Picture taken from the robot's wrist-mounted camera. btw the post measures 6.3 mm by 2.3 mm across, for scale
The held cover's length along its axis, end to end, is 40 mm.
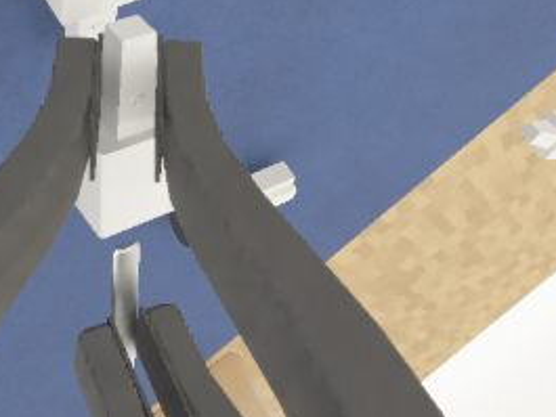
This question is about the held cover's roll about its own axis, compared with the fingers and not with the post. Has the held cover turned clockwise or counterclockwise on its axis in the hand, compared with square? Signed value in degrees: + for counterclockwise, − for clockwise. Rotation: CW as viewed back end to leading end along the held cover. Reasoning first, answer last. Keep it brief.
Across its leading end, its midline runs from (83,217) to (163,186)
Square in the fingers, that would run from (78,199) to (170,202)
So it's rolled about 31° counterclockwise
Answer: +31

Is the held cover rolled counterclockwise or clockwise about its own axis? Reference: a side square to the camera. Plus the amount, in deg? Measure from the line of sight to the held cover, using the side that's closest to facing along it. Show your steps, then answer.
Across its leading end, its midline runs from (83,217) to (163,186)
Square to the camera, that would run from (78,199) to (170,202)
So it's rolled about 31° counterclockwise
Answer: counterclockwise, 31°

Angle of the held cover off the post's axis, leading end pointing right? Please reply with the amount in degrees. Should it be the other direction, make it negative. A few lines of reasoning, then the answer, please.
Leading end at (124,201)
30 mm back along its center line: (128,73)
If it were straight, that would be at (128,73)
The difference has a component of 0.0 px right
At about 5.52 px/mm, that's 0.0 / 5.52 = 0.0 mm
Its back end leans asin(0.0 / 30) = 0° that way
Answer: 0

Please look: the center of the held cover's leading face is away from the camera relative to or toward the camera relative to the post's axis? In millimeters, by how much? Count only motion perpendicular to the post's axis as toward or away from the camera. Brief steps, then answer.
Leading end at (124,201), post at (126,245)
Gap along the axis ≈ 14.0 mm
Pushed straight on, it lands at (122,254)
Its miss has a component of 8.8 px toward the camera
Scale that way ≈ 3.7 px/mm
Offset = 8.8 / 3.7 = 2.4 mm
Answer: toward, 2.4 mm
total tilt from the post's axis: 0°
